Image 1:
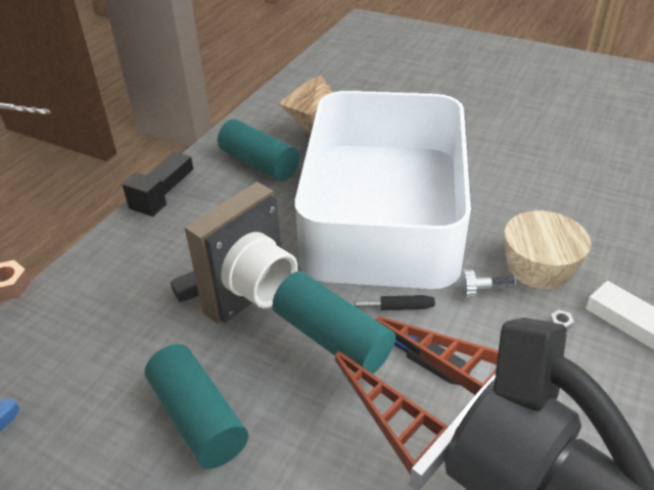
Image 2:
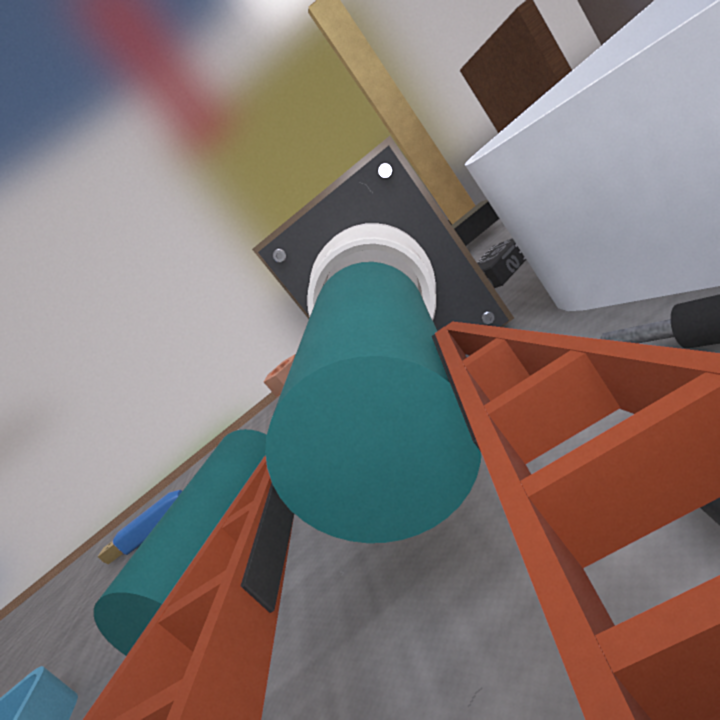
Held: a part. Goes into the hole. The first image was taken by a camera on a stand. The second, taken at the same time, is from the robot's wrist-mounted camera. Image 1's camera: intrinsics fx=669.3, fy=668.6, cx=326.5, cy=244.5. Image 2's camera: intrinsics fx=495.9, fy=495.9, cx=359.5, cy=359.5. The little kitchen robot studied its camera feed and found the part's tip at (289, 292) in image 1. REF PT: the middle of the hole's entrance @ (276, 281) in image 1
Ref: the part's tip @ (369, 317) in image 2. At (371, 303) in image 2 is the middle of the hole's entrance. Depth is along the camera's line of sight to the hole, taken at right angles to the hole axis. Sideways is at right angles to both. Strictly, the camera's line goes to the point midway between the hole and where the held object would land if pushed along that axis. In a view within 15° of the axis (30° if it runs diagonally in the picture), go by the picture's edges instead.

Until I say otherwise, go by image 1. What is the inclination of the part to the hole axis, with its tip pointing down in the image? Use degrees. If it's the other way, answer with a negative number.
-1
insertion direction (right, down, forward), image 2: [0.03, -0.33, 0.94]
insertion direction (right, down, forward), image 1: [-0.74, -0.43, 0.51]
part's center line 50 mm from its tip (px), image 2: (371, 394)
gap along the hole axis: 12.4 mm
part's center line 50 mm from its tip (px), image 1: (351, 335)
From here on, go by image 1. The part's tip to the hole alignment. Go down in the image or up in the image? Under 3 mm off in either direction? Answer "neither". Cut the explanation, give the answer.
neither
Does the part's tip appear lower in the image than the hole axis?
yes
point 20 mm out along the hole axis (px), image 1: (299, 296)
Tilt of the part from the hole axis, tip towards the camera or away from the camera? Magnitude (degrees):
towards, 2 deg
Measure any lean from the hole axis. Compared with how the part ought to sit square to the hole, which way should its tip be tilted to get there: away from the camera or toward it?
Away from the camera
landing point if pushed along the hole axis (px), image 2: (370, 307)
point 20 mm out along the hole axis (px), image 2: (370, 320)
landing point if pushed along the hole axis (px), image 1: (275, 283)
